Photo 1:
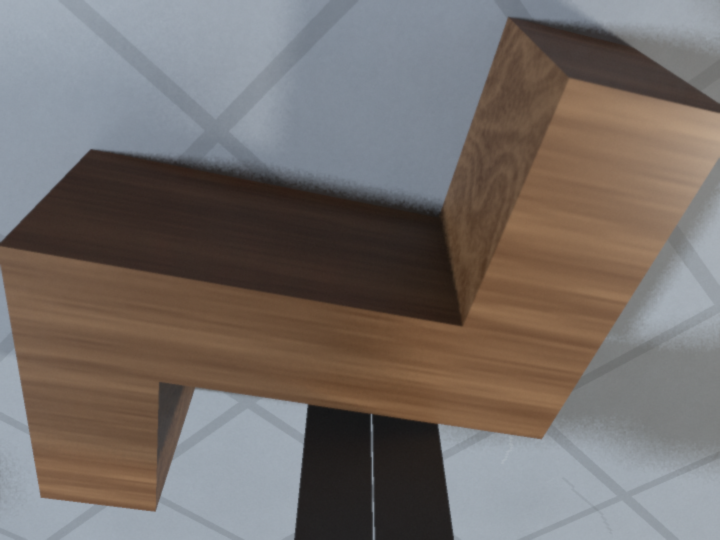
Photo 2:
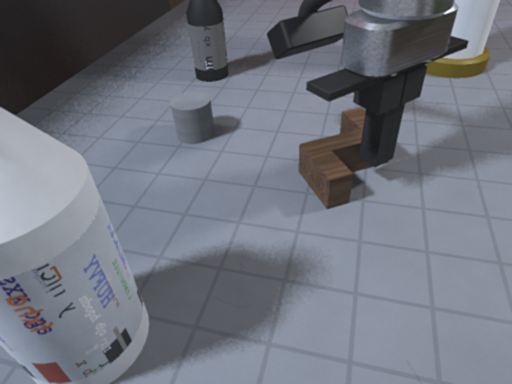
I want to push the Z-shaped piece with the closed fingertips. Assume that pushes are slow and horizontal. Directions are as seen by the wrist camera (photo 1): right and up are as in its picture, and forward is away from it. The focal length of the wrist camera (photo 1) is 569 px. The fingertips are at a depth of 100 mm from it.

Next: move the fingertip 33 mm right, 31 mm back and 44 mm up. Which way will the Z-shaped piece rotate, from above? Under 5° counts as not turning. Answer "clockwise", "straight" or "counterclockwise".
counterclockwise

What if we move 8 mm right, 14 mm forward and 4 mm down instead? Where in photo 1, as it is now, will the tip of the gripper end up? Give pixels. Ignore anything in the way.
(408, 418)

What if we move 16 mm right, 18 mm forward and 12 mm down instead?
(447, 453)

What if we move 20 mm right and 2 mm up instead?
(483, 407)

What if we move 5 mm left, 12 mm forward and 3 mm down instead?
(344, 417)
